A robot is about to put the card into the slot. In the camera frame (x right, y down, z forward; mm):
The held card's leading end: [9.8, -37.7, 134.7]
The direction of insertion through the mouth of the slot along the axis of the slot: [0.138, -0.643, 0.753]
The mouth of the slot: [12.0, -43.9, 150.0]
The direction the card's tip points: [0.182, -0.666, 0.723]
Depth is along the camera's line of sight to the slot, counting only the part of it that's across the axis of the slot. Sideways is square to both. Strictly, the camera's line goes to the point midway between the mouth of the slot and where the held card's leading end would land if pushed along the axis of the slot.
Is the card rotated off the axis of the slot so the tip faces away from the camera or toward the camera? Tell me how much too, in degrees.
toward, 2°
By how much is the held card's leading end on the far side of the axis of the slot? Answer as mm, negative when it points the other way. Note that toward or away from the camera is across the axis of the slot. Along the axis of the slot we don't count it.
-5
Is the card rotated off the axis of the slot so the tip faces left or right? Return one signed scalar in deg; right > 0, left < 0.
+2
